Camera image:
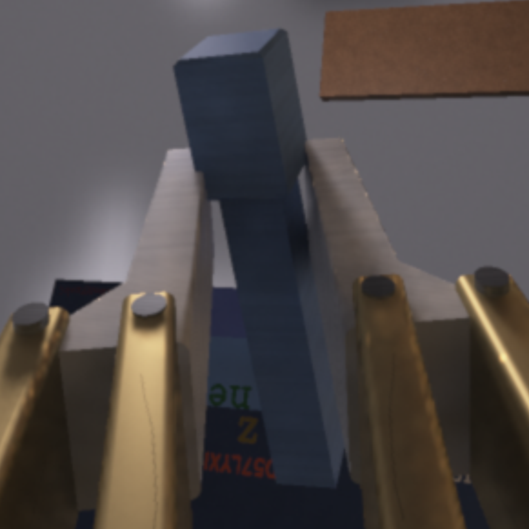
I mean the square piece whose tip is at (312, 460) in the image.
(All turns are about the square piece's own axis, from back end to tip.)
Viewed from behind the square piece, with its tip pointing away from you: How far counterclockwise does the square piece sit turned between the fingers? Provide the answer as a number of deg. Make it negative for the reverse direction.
-18
